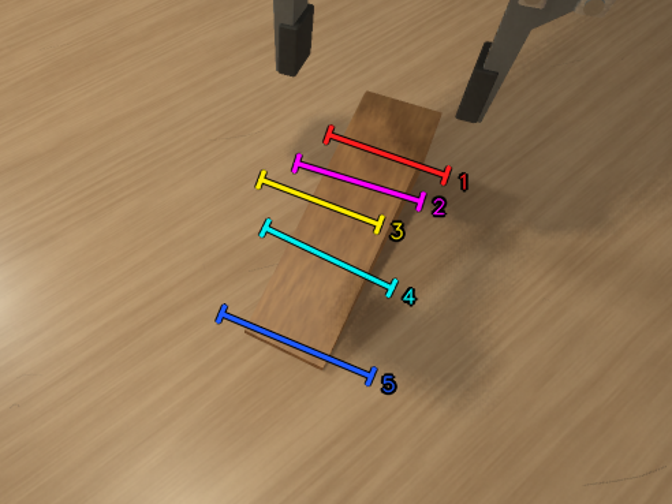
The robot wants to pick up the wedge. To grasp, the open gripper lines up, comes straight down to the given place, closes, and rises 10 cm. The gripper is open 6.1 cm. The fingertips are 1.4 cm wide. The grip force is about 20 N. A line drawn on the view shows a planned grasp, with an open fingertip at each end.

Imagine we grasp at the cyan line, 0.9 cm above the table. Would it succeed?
Yes.
